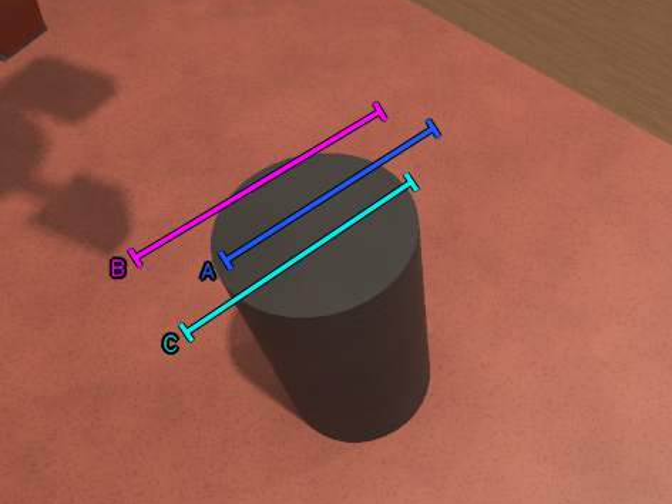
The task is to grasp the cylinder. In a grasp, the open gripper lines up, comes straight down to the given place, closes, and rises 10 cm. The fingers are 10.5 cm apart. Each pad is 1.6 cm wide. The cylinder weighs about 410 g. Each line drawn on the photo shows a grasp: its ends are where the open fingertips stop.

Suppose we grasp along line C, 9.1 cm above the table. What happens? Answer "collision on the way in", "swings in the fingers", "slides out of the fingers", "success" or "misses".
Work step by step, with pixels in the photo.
Open fingertips: (186, 332) and (411, 182)
Way in: clear.
The fingers overlap it by 2.9 cm from their tips.
Width at the pads: 6.8 cm
Once gripped, the pads press on it about 10° from head-on.
Weight: about 410 g
Center of mass: (342, 315), 1.5 cm horizontally from the middle of where it's gripped
The pads can hold that.
Answer: success
